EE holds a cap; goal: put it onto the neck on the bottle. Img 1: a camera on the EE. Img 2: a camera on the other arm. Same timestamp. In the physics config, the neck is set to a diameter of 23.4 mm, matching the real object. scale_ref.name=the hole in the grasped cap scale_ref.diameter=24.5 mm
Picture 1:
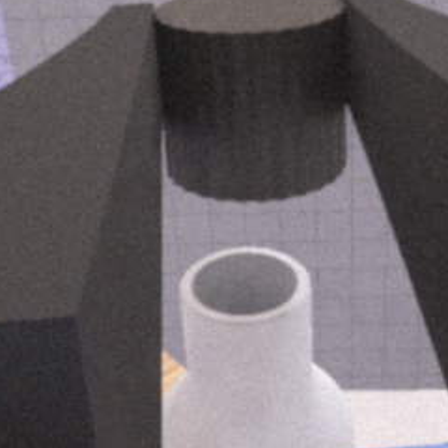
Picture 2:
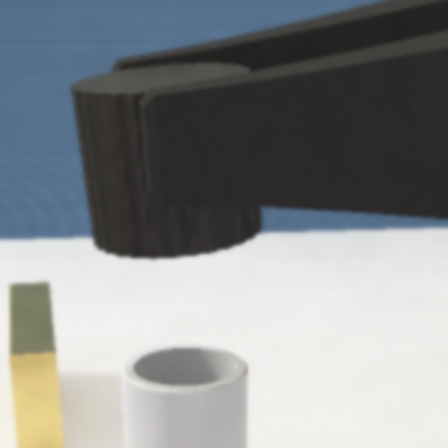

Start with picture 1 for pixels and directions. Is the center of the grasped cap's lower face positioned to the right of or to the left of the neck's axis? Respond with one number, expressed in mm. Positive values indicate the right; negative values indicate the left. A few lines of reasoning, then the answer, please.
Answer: Bottom at (256, 163), neck at (244, 282)
Gap along the axis ≈ 23.9 mm
Pushed straight on, it lands at (262, 280)
Its miss has a component of 17.6 px to the right
Scale that way ≈ 5.58 px/mm
Offset = 17.6 / 5.58 = 3.2 mm
Answer: 3.2
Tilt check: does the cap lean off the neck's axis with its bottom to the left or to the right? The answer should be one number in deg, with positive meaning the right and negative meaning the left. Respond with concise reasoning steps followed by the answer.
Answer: Bottom at (256, 163)
20 mm back along its center line: (251, 48)
If it were straight, that would be at (250, 51)
The difference has a component of 1.2 px to the right
At about 6.32 px/mm, that's 1.2 / 6.32 = 0.2 mm
Its top leans asin(0.2 / 20) = 1° that way, so its bottom points to the left
Answer: -1
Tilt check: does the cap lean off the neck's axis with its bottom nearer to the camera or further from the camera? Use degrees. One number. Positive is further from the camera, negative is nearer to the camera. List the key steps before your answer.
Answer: Bottom at (256, 163)
20 mm back along its center line: (251, 48)
If it were straight, that would be at (250, 51)
The difference has a component of 3.8 px further from the camera
At about 2.3 px/mm, that's 3.8 / 2.3 = 1.7 mm
Its top leans asin(1.7 / 20) = 5° that way, so its bottom points nearer to the camera
Answer: -5
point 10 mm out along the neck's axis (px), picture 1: (241, 235)
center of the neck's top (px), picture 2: (185, 366)
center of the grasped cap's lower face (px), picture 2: (178, 234)
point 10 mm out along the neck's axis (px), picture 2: (183, 314)
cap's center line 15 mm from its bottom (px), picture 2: (168, 148)
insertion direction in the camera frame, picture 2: [-0.01, 0.89, 0.45]
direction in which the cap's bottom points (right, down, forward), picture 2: [0.07, 0.89, 0.45]
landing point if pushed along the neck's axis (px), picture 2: (181, 360)
